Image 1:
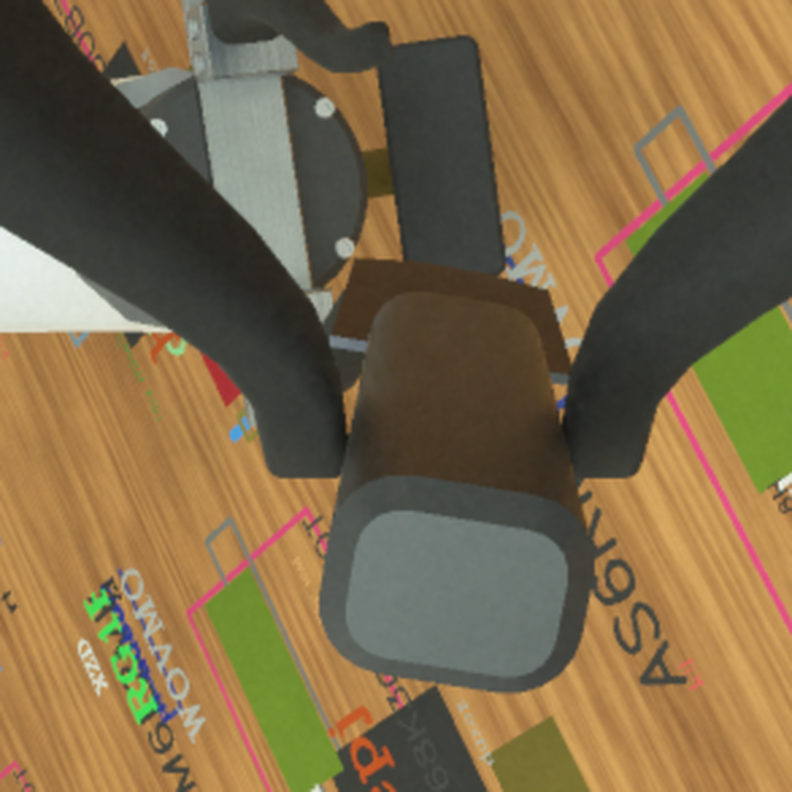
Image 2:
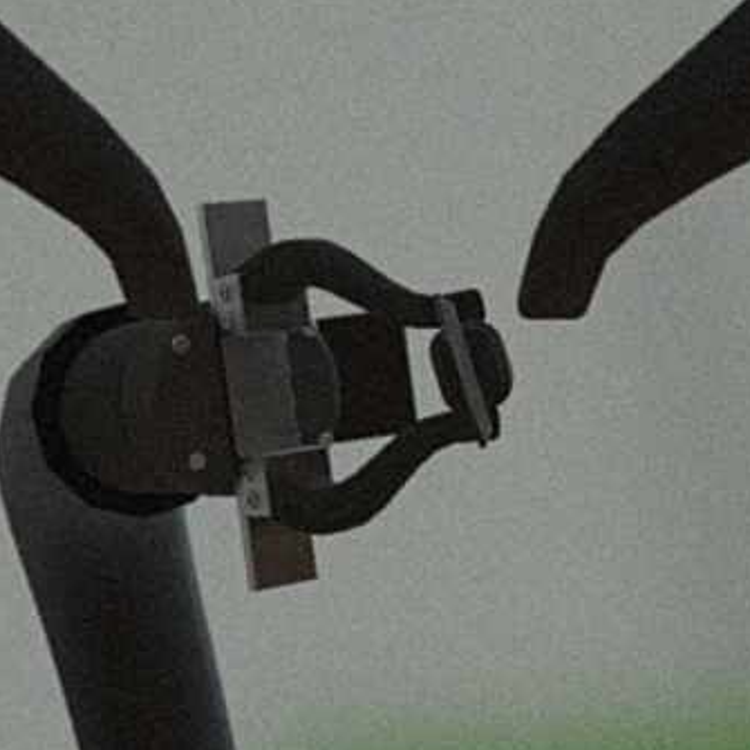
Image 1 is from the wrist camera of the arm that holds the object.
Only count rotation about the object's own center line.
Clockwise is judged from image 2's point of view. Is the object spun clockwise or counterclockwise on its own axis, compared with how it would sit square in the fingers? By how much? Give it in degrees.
counterclockwise, 9.6°
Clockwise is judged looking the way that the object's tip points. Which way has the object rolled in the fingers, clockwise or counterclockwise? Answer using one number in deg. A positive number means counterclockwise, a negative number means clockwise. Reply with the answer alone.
-9.6
